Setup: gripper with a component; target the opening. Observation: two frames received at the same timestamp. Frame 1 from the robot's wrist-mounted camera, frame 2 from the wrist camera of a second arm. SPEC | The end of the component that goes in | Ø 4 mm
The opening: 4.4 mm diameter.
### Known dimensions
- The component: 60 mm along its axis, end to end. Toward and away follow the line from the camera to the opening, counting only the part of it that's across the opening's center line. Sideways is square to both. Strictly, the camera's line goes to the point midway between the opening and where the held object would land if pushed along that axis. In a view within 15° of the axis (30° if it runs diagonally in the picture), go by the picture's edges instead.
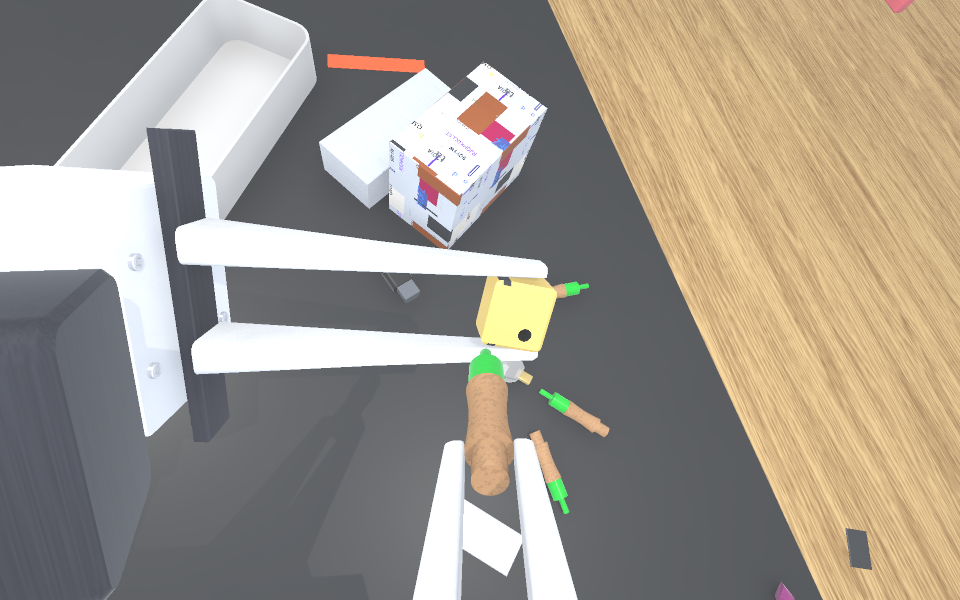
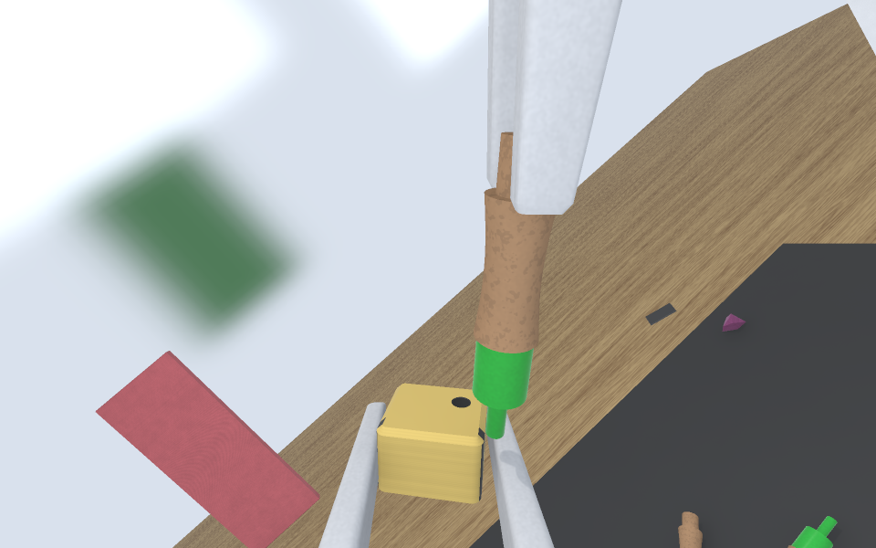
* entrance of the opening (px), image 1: (524, 335)
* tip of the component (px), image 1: (485, 353)
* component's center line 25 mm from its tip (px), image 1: (487, 393)
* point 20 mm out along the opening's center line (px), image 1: (539, 362)
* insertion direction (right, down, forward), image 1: [-0.14, -0.34, 0.93]
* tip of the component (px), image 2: (494, 432)
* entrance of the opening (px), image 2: (461, 402)
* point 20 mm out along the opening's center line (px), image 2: (463, 325)
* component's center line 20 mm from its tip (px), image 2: (503, 352)
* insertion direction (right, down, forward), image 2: [-0.01, 0.96, 0.26]
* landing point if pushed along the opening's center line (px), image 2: (494, 436)
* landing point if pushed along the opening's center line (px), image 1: (485, 352)
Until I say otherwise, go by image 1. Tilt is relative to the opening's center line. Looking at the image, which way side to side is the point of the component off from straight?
Right
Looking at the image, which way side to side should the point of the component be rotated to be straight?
Left
